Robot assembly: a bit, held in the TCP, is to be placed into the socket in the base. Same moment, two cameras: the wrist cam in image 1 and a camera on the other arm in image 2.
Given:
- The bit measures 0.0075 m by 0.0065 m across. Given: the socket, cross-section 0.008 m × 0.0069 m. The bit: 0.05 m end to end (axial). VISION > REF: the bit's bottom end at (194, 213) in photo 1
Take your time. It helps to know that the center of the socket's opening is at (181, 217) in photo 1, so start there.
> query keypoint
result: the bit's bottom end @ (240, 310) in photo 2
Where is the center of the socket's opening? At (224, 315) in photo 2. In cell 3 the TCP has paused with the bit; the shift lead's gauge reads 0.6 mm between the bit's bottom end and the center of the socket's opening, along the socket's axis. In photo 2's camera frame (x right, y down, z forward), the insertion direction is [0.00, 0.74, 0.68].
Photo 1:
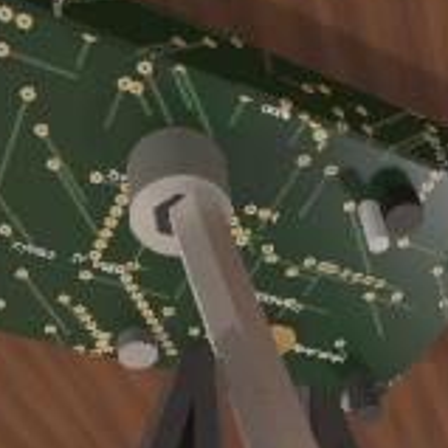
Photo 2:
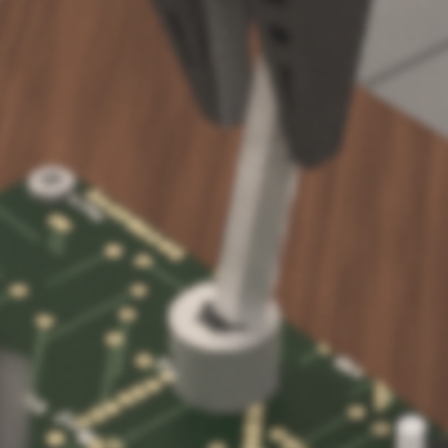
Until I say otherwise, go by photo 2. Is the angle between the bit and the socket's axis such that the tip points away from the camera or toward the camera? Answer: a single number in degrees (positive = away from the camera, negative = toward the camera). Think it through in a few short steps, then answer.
Tip at (240, 310)
20 mm back along its center line: (266, 180)
If it were straight, that would be at (240, 176)
The difference has a component of 2.5 px toward the camera
At about 4.81 px/mm, that's 2.5 / 4.81 = 0.5 mm
Its tail end leans asin(0.5 / 20) = 1° that way, so its tip points away from the camera
=> 1
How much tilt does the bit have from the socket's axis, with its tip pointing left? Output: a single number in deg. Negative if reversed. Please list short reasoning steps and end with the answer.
Tip at (240, 310)
20 mm back along its center line: (266, 180)
If it were straight, that would be at (240, 176)
The difference has a component of 25.9 px right
At about 8.38 px/mm, that's 25.9 / 8.38 = 3.1 mm
Its tail end leans asin(3.1 / 20) = 9° that way, so its tip points left
=> 9
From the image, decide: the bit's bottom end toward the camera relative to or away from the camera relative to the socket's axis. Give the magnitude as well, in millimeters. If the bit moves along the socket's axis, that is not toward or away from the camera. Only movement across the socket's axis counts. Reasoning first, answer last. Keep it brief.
Photo 2: tip at (240, 310), socket at (224, 315)
Photo 1: tip at (194, 213), socket at (181, 217)
Let g be the gap along the axis, d the offset away from photo 2's camera, and s the offset to the right in photo 2
s ≈ 2.0 mm
In photo 2 it looks 0.7 mm out along the axis: 0.79 g + 0.61 d = 0.7
In photo 1 it looks -0.4 mm out along the axis: 0.65 g - 0.71 d - 0.28 s = -0.4
Solving: g = 0.6 mm, d = 0.3 mm
=> Away, 0.3 mm
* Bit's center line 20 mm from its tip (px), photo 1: (233, 318)
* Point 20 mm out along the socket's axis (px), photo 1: (192, 330)
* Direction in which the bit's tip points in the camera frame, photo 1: [-0.27, -0.75, 0.61]
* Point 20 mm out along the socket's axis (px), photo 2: (223, 182)
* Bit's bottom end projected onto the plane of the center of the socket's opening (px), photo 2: (240, 314)
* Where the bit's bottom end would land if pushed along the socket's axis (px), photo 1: (193, 210)
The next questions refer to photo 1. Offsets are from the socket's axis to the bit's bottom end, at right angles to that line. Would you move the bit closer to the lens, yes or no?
No
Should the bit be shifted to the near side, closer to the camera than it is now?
No
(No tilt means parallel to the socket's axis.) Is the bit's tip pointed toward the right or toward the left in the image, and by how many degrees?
Toward the left, 9°
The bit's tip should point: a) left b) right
b
